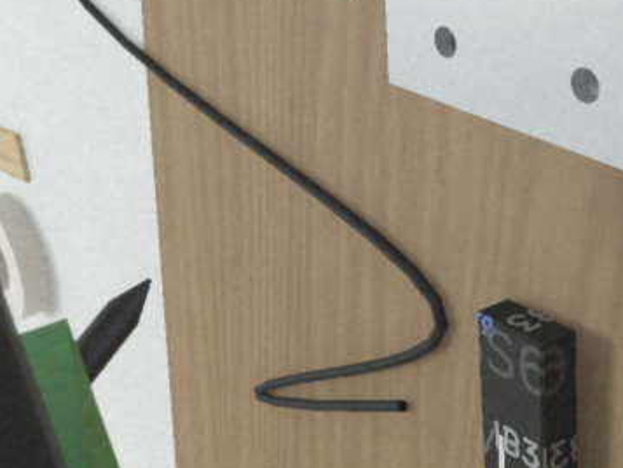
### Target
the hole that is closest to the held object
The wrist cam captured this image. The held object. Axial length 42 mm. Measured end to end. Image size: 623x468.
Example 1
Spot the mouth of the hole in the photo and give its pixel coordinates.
(585, 85)
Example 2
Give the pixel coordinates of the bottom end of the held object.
(149, 280)
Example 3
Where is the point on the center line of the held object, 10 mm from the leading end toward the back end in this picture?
(113, 325)
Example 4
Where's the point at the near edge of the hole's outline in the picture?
(598, 80)
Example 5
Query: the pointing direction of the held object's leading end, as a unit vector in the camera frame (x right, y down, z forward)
[0.53, -0.57, 0.63]
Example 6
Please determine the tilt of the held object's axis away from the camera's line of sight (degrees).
49
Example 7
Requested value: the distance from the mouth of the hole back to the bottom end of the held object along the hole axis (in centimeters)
7.4
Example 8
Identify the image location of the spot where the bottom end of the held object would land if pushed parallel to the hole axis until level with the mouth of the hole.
(578, 123)
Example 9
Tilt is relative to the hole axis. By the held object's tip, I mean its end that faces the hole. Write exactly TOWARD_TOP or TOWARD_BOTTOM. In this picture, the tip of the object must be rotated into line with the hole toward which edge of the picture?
TOWARD_BOTTOM
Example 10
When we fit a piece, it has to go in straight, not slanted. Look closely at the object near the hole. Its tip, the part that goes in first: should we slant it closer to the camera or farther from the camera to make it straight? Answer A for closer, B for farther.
A
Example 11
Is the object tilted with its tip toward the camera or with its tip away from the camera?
It's tilted 25° with its tip away from the camera.
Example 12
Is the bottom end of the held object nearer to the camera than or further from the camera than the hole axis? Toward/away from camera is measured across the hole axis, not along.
Further
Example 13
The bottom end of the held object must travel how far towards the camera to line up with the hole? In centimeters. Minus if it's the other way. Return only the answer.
0.4
